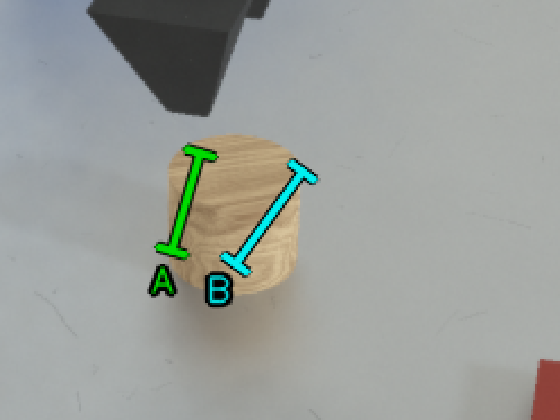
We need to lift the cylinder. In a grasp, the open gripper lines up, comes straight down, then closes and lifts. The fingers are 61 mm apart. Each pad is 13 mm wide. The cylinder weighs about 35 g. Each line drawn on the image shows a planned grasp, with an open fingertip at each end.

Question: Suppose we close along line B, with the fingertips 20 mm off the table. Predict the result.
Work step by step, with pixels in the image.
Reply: Open fingertips: [235, 264] and [302, 171]
Way in: clear.
The fingers overlap it by 16 mm from their tips.
Width at the pads: 44 mm
Once gripped, the pads press on it about 5° from head-on.
Weight: about 35 g
Center of mass: [233, 213], 13 mm horizontally from the middle of where it's gripped
The pads can hold that.
Answer: It's held firmly, and lifts cleanly.
